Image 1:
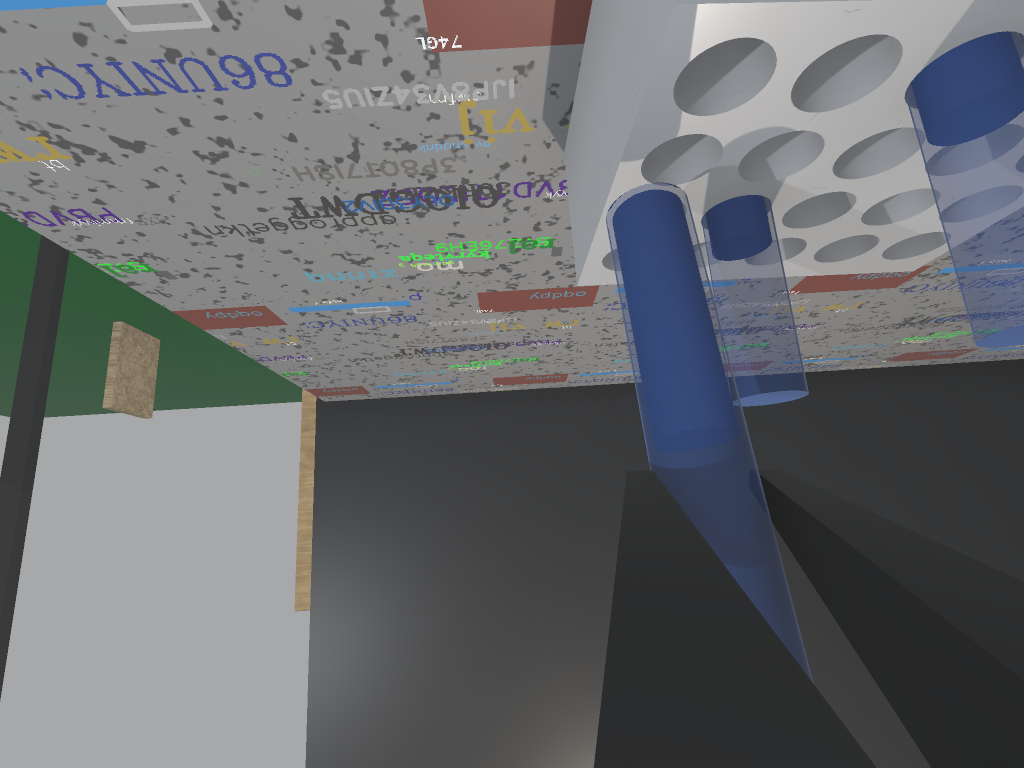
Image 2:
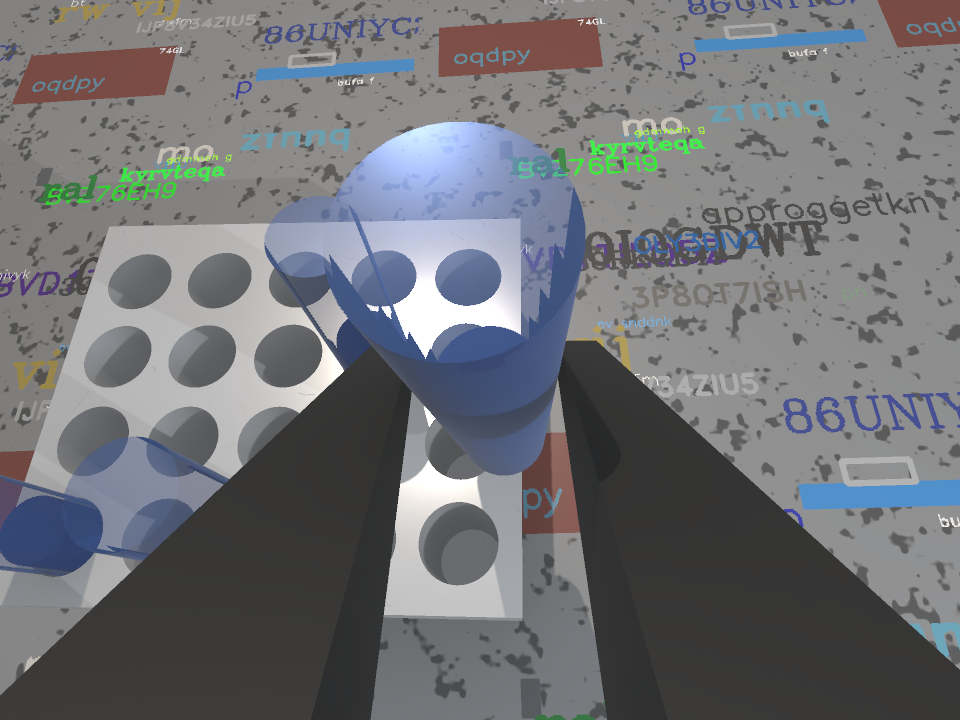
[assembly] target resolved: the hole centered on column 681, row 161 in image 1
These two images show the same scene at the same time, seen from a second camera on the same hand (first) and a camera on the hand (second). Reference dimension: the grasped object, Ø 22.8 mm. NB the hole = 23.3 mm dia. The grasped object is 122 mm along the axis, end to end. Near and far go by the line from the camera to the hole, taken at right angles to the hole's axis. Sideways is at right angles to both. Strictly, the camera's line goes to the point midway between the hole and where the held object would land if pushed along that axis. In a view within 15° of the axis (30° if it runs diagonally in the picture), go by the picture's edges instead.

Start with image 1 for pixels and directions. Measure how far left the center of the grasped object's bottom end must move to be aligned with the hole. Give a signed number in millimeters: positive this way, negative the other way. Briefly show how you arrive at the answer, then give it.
Tip at (645, 209), hole at (681, 161)
Gap along the axis ≈ 17.2 mm
Pushed straight in, it lands at (638, 157)
Its miss has a component of 41.5 px left
Scale that way ≈ 3.63 px/mm
Offset = 41.5 / 3.63 = 11.4 mm
Answer: -11.4
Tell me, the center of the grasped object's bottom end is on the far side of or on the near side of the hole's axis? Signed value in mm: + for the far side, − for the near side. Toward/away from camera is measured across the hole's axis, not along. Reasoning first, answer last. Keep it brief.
Image 1: tip at (645, 209), hole at (681, 161)
Image 2: tip at (503, 434), hole at (462, 442)
Let g be the gap along the axis, d the offset away from image 1's camera, and s the offset to the right in image 1
s ≈ -11.4 mm
In image 1 it looks 9.8 mm out along the axis: 0.83 g + 0.56 d + 0.02 s = 9.8
In image 2 it looks -1.6 mm out along the axis: 0.29 g + 0.95 d - 0.05 s = -1.6
Solving: g = 17.2 mm, d = -7.5 mm
Answer: -7.5
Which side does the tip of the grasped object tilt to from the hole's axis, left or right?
Left
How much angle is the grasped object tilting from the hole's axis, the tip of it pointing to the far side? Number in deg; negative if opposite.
8
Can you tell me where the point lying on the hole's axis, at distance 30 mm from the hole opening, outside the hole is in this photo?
(695, 253)
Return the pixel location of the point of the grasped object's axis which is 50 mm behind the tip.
(680, 370)
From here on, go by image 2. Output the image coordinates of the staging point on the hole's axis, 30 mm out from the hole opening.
(452, 410)
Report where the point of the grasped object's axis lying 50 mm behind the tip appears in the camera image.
(494, 399)
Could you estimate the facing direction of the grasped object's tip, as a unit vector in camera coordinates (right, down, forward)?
[0.07, 0.26, 0.96]
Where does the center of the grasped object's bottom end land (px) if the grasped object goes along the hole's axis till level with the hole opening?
(505, 451)
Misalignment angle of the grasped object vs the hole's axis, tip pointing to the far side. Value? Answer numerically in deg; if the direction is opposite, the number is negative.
9
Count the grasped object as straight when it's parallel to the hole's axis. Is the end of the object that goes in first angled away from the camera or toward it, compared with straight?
away
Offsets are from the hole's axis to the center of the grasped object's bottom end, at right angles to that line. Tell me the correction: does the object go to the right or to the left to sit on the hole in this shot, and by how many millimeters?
To the left, 12.5 millimeters
